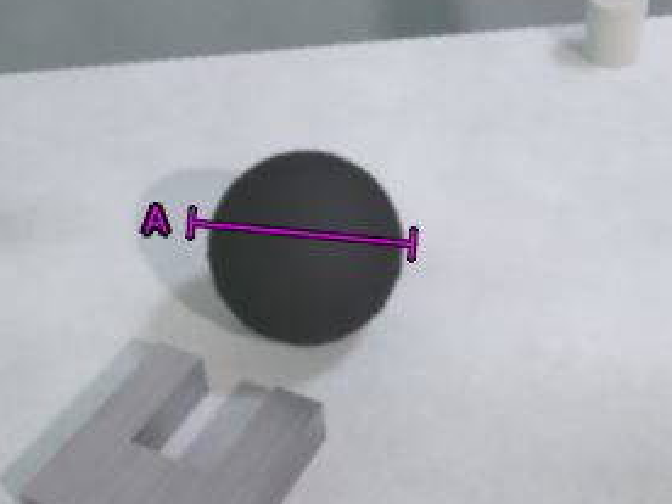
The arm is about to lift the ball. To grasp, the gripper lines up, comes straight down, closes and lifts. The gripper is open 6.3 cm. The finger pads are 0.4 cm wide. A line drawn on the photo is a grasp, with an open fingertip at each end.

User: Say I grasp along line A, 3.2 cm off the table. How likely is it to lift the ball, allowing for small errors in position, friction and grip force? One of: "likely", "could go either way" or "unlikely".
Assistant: likely
